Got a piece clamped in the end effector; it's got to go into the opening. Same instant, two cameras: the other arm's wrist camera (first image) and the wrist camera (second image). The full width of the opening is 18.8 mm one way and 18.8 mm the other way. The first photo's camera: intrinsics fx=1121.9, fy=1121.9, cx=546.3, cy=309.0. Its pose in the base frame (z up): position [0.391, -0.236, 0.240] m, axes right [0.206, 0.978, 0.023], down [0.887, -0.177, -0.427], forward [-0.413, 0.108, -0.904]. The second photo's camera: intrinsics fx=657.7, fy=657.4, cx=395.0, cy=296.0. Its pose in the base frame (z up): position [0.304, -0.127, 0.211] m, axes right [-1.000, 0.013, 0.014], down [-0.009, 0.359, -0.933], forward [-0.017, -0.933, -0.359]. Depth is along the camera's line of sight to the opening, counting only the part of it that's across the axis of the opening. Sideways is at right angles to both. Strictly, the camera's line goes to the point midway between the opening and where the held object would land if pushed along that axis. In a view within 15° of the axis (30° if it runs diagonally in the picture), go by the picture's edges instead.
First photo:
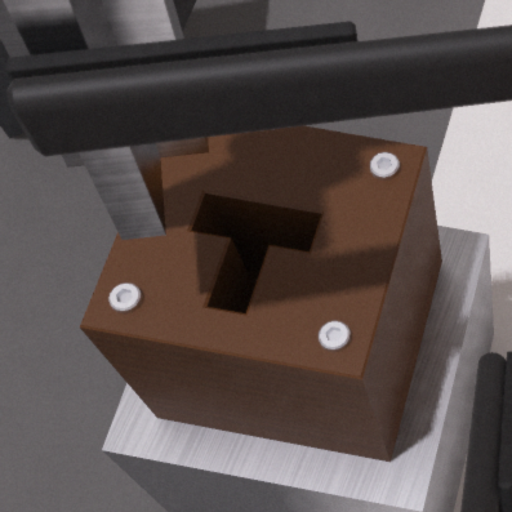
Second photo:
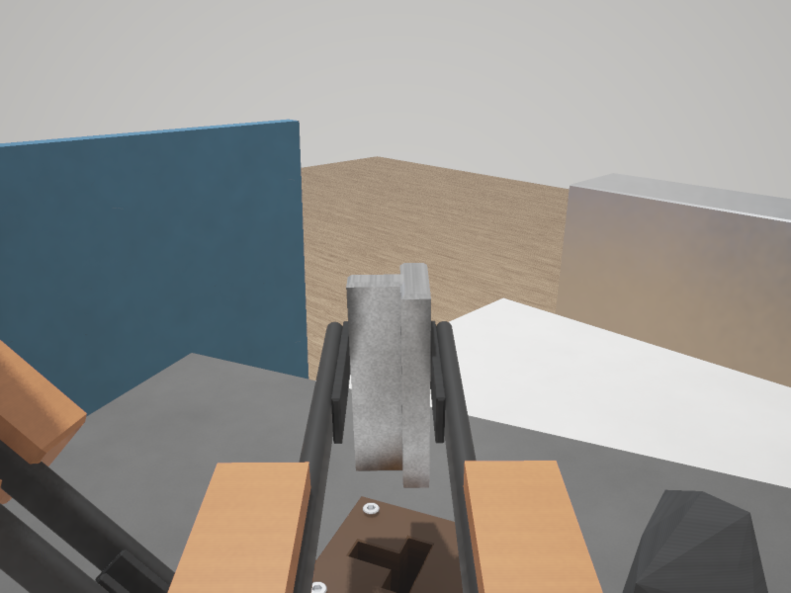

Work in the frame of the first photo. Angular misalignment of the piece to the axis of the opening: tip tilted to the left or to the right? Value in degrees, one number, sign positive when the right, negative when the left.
-4
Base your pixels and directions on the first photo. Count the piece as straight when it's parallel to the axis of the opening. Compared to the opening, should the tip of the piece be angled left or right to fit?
Right.
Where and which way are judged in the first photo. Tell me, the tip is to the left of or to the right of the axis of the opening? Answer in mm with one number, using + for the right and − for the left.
-8.0
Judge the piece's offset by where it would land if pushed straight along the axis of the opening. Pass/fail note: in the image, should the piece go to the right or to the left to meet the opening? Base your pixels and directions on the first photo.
To the right
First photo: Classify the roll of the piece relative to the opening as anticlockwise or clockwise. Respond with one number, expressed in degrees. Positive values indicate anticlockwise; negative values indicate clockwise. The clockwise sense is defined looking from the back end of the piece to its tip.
22
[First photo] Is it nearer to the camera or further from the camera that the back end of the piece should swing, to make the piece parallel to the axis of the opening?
Further
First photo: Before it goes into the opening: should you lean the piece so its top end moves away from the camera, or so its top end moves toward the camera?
away
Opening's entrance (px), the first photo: (244, 254)
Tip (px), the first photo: (141, 181)
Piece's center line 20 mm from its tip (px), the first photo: (105, 93)
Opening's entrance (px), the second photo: (386, 557)
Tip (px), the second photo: (392, 466)
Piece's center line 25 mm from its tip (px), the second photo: (390, 384)
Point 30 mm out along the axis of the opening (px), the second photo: (387, 459)
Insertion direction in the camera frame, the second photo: [-0.01, 0.93, 0.36]
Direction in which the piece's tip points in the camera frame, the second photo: [0.01, 0.90, 0.44]
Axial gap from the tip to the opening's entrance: 21.7 mm
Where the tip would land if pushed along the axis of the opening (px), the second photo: (391, 533)
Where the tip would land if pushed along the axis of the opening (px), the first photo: (185, 257)
